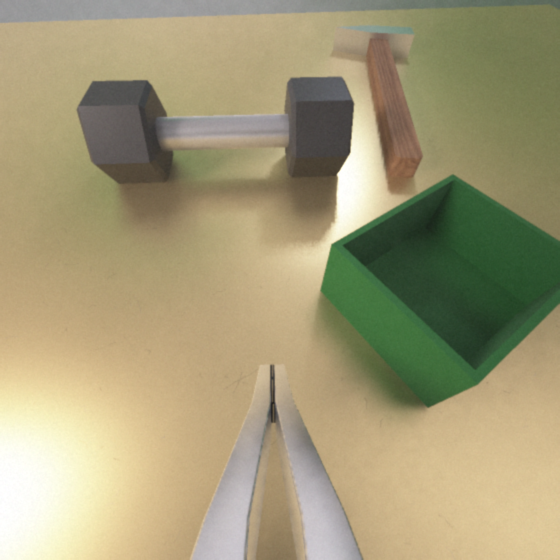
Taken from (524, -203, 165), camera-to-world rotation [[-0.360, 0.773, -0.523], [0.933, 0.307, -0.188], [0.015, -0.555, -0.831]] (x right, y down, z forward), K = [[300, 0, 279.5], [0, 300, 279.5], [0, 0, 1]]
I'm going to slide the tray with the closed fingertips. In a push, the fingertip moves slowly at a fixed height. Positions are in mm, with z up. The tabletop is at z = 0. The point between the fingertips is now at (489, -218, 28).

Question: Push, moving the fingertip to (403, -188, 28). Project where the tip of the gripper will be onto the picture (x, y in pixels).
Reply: (374, 258)

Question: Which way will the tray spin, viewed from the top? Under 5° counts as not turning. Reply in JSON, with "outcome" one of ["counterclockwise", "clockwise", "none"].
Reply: {"outcome": "clockwise"}
